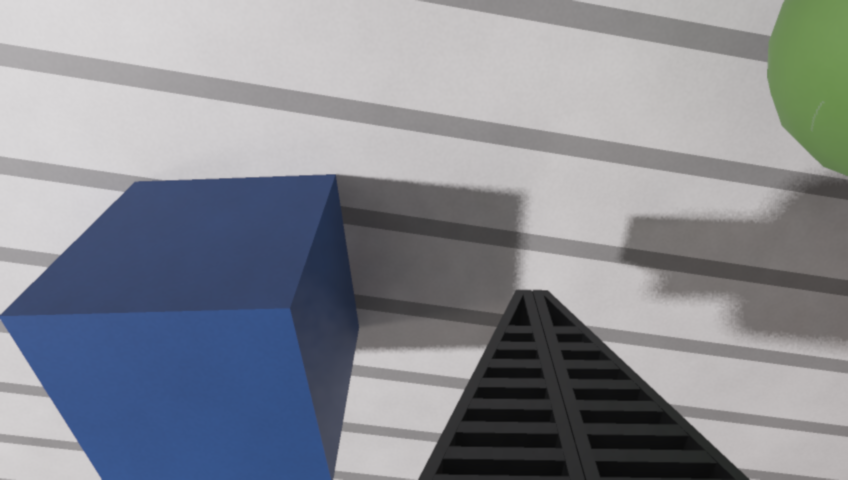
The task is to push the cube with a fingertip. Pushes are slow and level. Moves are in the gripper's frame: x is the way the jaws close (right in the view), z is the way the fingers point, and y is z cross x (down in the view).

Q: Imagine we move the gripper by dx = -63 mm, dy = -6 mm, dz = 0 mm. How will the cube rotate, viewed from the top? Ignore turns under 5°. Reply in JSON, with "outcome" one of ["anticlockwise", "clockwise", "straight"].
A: {"outcome": "anticlockwise"}
